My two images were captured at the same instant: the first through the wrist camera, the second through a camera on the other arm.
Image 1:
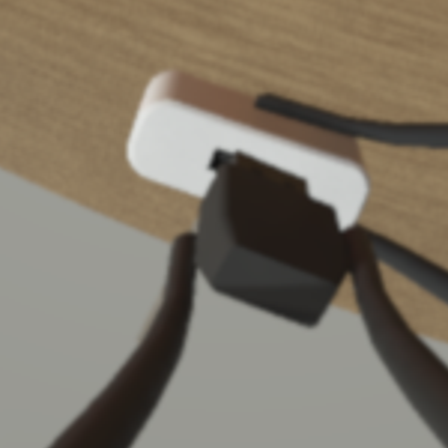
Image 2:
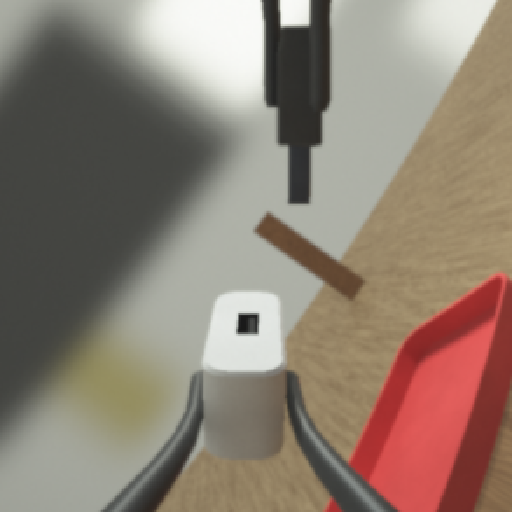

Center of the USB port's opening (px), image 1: [243, 169]
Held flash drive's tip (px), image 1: [265, 175]
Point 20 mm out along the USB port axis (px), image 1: [243, 214]
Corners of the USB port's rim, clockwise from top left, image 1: [215, 146], [280, 168], [270, 191], [205, 169]
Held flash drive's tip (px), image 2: [299, 198]
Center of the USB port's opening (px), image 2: [247, 323]
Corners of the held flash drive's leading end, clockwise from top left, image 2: [290, 193], [310, 193], [310, 205], [287, 204]
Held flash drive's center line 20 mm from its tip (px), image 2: [300, 103]
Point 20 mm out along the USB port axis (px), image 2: [248, 236]
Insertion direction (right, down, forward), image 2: [0.00, 1.00, 0.04]
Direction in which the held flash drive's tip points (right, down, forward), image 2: [0.00, 1.00, 0.05]
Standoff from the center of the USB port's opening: 28 mm
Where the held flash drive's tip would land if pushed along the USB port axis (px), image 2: [297, 322]
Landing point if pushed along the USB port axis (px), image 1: [262, 116]
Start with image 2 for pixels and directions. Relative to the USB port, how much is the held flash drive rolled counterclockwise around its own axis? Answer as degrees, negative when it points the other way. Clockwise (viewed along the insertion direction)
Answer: -5.1
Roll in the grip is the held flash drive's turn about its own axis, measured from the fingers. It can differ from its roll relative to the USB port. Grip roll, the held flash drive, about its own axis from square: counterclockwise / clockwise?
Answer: Clockwise
